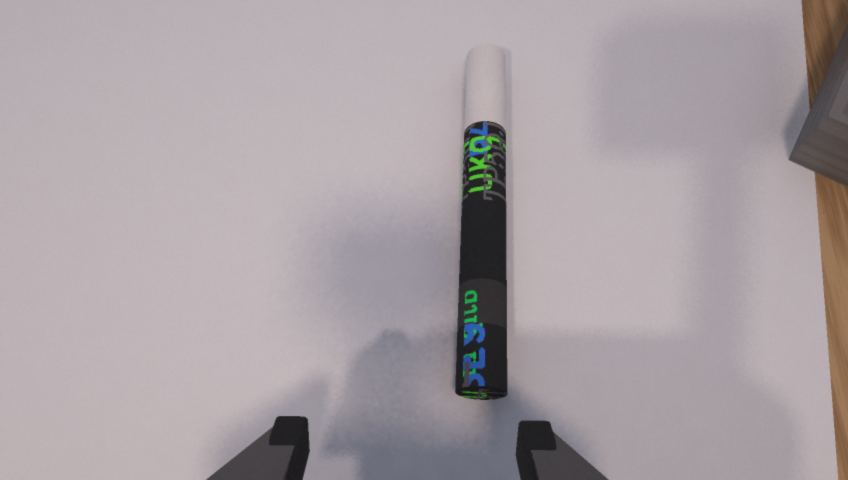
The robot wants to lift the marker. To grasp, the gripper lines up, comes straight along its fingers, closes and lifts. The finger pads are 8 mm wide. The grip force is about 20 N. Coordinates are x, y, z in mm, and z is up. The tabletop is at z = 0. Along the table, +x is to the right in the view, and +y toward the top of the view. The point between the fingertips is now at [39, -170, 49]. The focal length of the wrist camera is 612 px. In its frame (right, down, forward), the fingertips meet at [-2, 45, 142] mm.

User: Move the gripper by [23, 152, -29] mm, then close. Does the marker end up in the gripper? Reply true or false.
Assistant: false
